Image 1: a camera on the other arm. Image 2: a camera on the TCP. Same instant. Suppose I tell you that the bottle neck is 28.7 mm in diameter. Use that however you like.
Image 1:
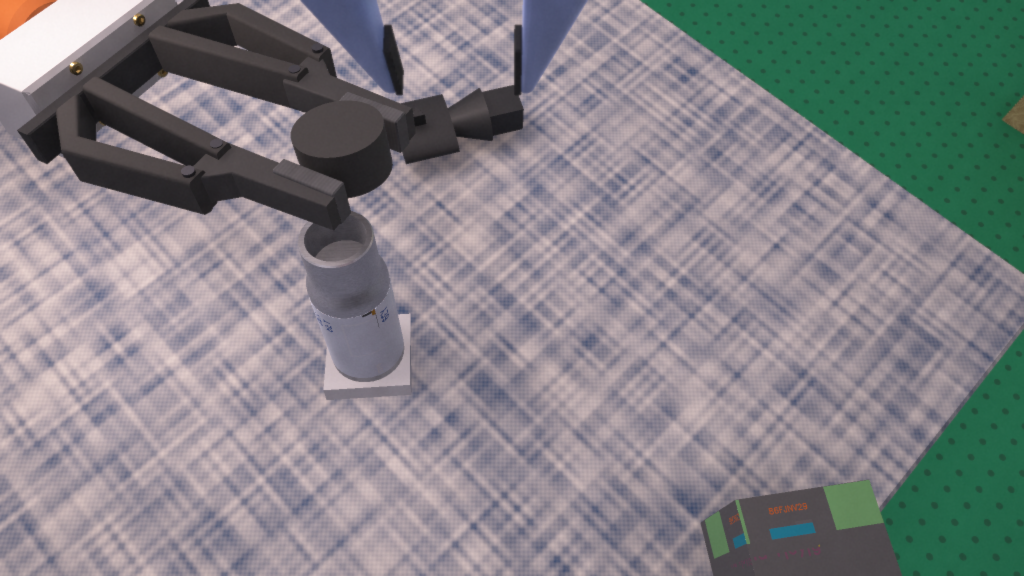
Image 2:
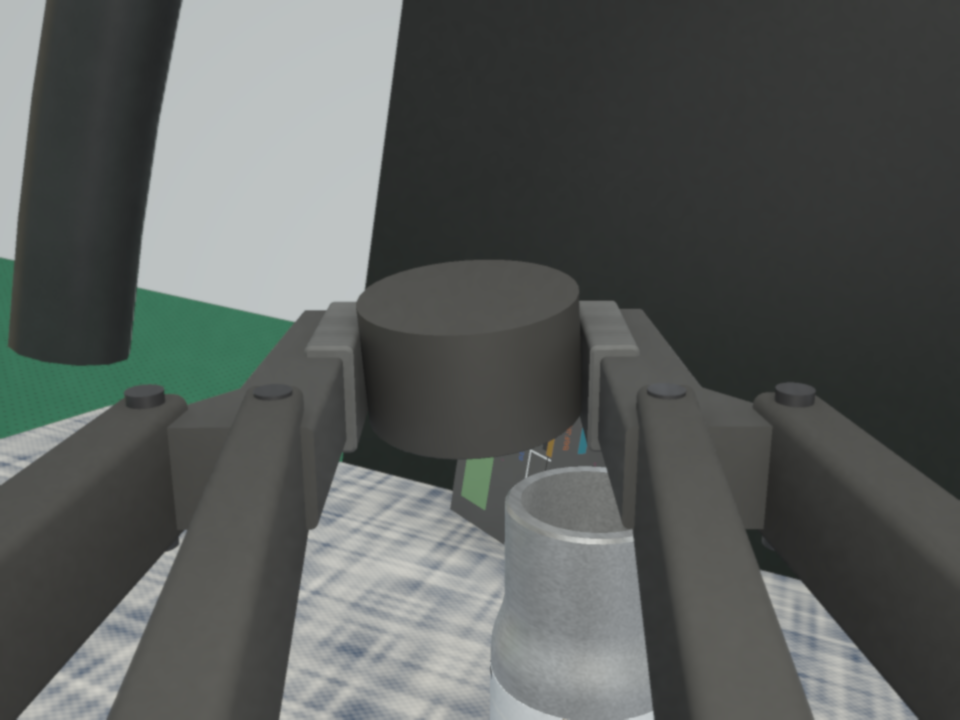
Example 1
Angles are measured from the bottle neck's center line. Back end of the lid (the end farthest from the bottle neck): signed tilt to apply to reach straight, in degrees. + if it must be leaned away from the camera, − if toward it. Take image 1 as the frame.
-6°
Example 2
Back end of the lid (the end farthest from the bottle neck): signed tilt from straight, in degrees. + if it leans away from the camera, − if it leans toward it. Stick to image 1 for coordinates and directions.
6°
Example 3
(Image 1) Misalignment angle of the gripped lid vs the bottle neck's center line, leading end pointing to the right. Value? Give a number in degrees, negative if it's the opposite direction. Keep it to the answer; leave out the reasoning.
1
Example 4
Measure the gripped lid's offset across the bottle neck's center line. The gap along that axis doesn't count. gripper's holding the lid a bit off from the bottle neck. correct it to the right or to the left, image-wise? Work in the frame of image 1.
to the left
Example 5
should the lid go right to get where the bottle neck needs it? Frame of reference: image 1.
no
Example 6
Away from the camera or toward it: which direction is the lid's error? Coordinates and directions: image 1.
Away from the camera.
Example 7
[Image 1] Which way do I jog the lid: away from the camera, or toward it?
toward
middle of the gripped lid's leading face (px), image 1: (348, 169)
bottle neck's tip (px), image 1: (335, 237)
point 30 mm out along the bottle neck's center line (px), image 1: (319, 181)
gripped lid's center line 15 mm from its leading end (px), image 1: (339, 137)
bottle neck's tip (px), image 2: (592, 500)
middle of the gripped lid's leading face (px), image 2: (475, 409)
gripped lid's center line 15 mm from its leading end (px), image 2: (469, 319)
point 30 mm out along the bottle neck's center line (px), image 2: (598, 323)
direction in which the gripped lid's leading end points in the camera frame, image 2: [0.06, 0.92, 0.39]
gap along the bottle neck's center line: 17.1 mm
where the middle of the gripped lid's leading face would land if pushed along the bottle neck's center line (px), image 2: (476, 509)
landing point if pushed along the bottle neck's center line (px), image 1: (356, 200)
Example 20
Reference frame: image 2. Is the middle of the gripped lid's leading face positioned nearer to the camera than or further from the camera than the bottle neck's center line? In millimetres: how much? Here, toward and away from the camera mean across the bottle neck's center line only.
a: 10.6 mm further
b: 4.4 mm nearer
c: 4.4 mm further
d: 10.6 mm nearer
b
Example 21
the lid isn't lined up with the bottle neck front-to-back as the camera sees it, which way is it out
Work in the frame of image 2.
forward, toward the camera
